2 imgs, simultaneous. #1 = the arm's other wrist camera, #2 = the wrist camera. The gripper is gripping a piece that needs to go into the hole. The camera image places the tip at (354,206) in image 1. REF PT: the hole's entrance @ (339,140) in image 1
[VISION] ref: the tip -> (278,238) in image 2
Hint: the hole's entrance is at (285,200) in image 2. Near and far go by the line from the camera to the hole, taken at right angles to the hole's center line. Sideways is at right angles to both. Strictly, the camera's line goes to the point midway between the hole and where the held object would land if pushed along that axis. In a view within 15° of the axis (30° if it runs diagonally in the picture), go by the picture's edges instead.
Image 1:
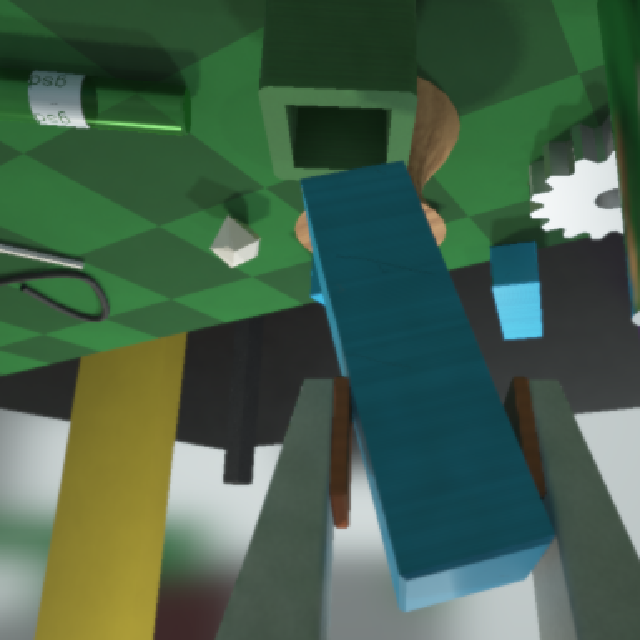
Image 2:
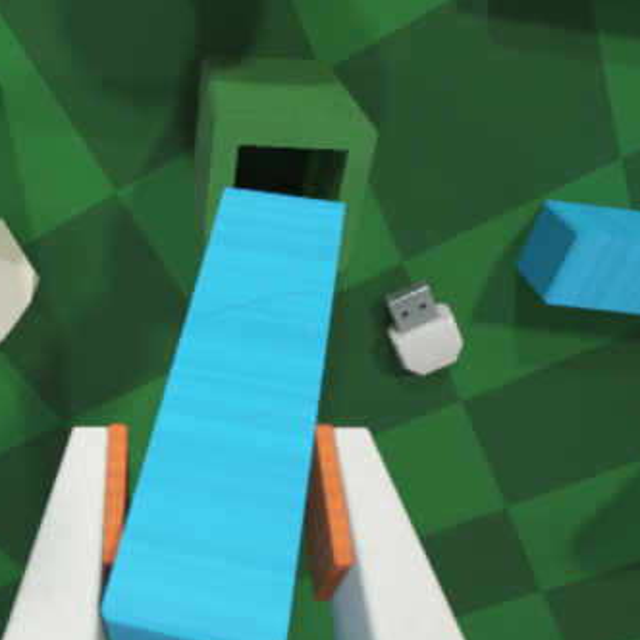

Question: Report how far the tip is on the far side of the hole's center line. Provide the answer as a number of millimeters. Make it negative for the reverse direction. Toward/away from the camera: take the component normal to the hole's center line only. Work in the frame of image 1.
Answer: 0

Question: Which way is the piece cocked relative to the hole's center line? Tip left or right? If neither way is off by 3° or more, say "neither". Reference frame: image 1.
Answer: Left

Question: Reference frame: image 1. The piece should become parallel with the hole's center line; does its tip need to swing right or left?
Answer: Right

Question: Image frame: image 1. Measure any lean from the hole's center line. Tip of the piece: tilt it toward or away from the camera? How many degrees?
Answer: Toward, 17°

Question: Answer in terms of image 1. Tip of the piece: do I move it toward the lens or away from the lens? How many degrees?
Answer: Toward the lens, 17°

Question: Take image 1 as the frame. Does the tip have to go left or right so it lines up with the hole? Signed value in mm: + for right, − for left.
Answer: -3
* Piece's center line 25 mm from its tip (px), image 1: (383,297)
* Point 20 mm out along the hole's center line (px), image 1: (337,222)
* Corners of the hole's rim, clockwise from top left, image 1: (285,104), (392,108), (385,171), (294,167)
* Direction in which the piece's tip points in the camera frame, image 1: [-0.24, -0.80, 0.55]
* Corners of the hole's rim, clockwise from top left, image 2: (238,144), (349,150), (327,251), (226,246)
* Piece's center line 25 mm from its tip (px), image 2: (256,341)
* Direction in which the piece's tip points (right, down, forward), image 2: [0.23, -0.78, 0.58]
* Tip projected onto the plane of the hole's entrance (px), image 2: (267,201)
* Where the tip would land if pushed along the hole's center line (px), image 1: (355,139)
